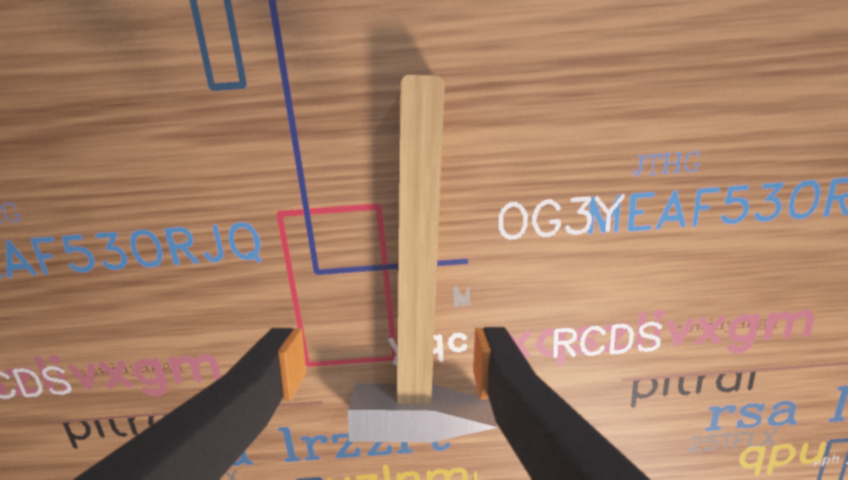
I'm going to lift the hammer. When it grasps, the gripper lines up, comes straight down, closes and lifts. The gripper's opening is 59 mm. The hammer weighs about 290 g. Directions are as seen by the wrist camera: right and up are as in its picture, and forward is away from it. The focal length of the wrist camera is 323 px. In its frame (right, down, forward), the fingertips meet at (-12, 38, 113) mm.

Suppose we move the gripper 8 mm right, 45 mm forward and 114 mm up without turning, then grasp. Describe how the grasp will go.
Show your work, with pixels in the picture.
Open fingertips: (355, 84) and (476, 85)
Their height above the table: 4 mm
Way in: clear.
The fingers overlap it by 13 mm from their tips.
Width at the pads: 19 mm
Once gripped, the pads press on it head-on.
Weight: about 290 g
Center of mass: (410, 395), 171 mm horizontally from the middle of where it's gripped
That's more twist than the pads can resist.
Answer: It swings in the fingers, since they grip too far from its center of mass.

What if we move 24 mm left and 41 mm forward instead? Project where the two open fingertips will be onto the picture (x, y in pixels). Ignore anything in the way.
(285, 320) and (410, 320)

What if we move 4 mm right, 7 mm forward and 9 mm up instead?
(322, 319) and (481, 318)

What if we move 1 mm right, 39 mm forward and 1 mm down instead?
(336, 323) and (462, 322)

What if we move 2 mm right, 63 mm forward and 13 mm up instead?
(350, 286) and (459, 286)

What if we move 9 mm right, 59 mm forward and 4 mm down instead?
(362, 319) and (473, 319)

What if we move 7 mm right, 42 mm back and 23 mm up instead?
(263, 310) and (534, 310)

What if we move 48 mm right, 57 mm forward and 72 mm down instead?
(435, 451) and (547, 450)

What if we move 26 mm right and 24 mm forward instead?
(387, 330) and (527, 330)
